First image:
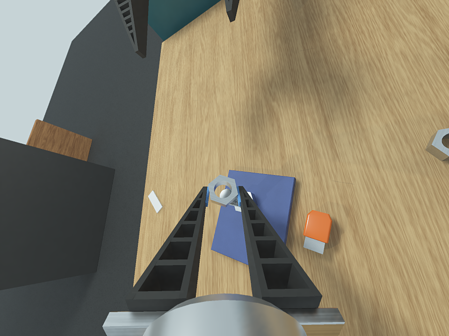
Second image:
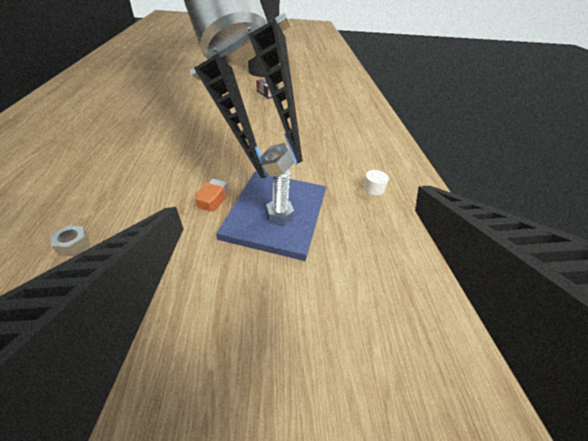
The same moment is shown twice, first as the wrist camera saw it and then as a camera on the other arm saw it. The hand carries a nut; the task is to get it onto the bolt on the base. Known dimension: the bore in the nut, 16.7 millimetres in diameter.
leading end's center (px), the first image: (222, 192)
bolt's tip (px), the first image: (225, 196)
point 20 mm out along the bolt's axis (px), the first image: (215, 192)
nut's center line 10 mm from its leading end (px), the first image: (222, 190)
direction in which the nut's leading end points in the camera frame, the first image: [0.00, 0.37, 0.93]
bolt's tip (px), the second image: (281, 171)
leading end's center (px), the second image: (280, 165)
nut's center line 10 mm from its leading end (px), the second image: (275, 156)
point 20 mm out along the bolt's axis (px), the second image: (282, 152)
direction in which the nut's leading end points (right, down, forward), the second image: [0.44, 0.60, 0.67]
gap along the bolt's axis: 7.6 mm
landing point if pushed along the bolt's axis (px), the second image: (280, 172)
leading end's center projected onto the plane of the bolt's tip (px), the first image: (226, 194)

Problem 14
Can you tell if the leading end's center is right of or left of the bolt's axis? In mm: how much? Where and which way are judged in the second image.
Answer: left, 1.1 mm

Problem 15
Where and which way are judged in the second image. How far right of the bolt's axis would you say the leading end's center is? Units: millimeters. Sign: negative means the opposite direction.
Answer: -1.1

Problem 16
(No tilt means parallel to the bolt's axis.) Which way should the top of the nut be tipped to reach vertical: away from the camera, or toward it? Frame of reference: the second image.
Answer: away

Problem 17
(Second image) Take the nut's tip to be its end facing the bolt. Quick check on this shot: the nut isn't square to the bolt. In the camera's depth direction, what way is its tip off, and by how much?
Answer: Away from the camera, 4°

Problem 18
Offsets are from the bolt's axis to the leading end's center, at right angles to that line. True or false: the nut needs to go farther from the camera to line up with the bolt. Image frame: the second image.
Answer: True

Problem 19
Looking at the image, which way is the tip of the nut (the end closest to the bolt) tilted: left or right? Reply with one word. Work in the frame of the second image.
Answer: right

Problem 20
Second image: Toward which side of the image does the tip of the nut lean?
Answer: Right
